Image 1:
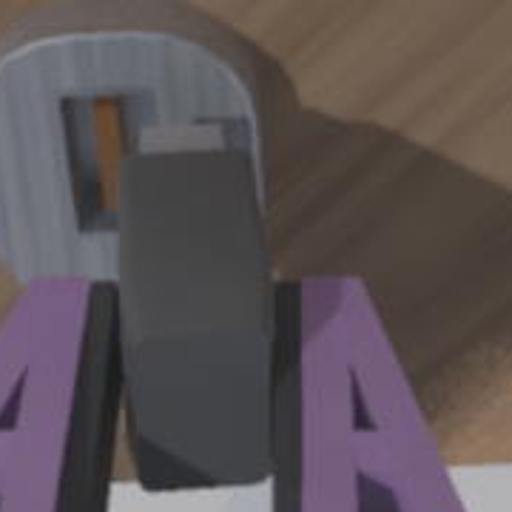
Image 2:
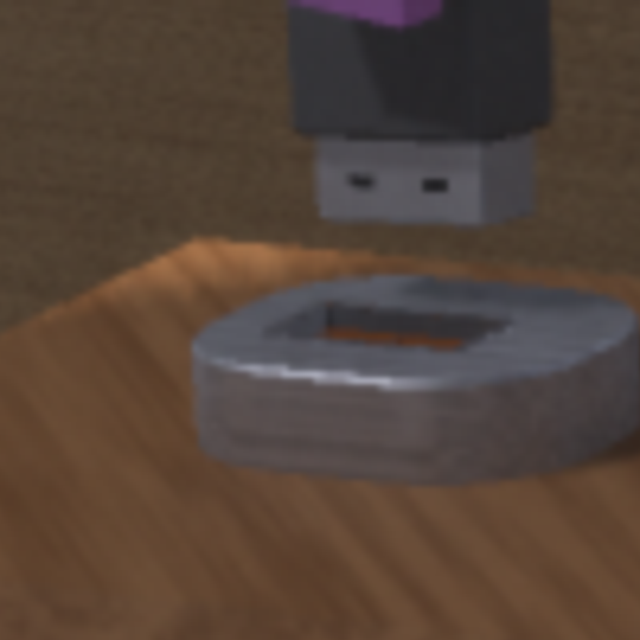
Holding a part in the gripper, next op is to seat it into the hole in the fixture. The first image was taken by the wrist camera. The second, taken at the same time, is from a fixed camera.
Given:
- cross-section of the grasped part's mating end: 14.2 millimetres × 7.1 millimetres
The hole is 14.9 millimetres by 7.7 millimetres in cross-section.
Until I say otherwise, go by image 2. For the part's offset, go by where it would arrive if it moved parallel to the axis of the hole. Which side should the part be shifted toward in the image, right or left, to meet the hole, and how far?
Left, 3.3 mm
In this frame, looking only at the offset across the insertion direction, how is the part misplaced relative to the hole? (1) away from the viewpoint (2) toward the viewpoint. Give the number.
1
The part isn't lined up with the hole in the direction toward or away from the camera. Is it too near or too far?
Too far
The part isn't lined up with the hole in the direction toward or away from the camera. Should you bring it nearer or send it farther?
Nearer
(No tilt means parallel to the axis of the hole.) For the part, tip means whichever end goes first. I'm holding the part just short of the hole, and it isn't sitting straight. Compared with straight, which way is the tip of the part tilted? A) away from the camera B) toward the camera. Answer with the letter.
B
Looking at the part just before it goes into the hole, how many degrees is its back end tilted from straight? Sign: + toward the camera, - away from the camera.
-7°
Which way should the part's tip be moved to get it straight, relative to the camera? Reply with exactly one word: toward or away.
away
